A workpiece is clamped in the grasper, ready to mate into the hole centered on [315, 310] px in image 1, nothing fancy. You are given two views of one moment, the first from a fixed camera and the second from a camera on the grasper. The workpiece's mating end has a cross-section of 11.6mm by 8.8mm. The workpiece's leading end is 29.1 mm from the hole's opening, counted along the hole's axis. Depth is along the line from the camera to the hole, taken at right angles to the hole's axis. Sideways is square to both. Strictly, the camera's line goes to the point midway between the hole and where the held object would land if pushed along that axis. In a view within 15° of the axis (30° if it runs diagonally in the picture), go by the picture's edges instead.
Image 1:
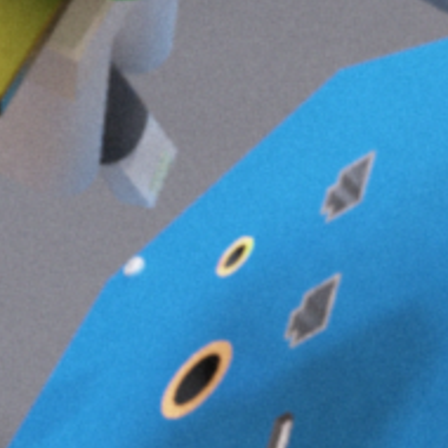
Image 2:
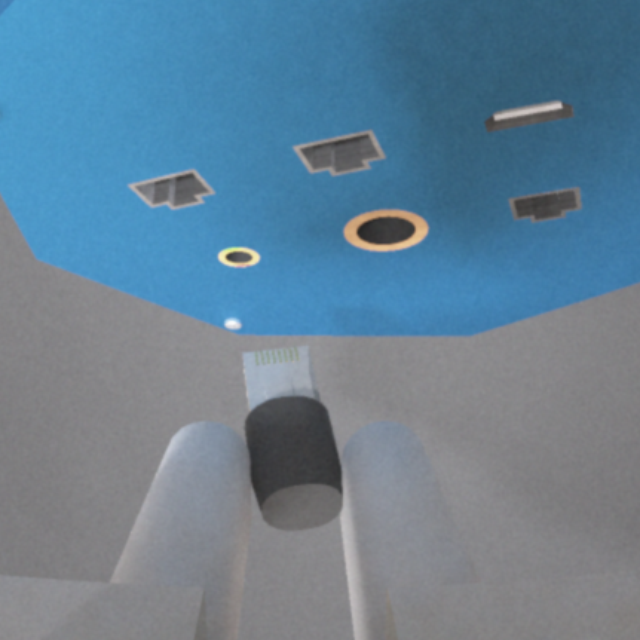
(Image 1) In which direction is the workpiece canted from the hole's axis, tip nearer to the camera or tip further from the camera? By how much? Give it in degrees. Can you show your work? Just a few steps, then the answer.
If it were straight, the workpiece would be seen about 70° from end-on
It's seen about 41° from end-on
Its rear end leans 70 - 41 = 29° nearer to the camera, so its tip points further from the camera
Final answer: 29 degrees further
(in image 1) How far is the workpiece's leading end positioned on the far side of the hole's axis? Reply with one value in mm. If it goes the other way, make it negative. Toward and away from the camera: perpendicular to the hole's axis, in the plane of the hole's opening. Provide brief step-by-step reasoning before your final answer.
Image 1: tip at (149, 177), hole at (315, 310)
Image 2: tip at (276, 362), hole at (339, 152)
Let g be the gap along the axis, d the offset away from image 1's camera, and s the offset downward in image 1
s ≈ 1.9 mm
In image 1 it looks 36.9 mm out along the axis: 0.92 g + 0.4 d = 36.9
In image 2 it looks -12.4 mm across the axis (right is positive): -0.55 d + 0.84 s = -12.4
Solving: g = 29.0 mm, d = 25.4 mm
Final answer: 25.4
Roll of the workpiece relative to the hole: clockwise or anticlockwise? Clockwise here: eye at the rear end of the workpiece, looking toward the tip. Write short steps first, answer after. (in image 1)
Across its tip, its midline runs from (136, 205) to (161, 148)
Matched to the hole, that would run from (147, 205) to (150, 149)
So it's rolled about 21° clockwise
Final answer: clockwise
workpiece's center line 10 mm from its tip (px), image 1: (126, 147)
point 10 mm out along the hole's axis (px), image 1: (274, 274)
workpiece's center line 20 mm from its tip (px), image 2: (290, 443)
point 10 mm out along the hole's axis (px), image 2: (341, 202)
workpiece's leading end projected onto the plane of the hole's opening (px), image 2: (277, 219)
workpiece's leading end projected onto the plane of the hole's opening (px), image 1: (265, 280)
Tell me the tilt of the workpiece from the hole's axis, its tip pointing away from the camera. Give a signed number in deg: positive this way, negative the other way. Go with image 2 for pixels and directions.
29
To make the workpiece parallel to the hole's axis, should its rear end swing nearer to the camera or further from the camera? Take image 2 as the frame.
further
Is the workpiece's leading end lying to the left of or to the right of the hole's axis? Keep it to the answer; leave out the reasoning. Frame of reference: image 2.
left
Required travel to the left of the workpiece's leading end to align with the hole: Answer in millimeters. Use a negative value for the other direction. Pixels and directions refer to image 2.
-11.3
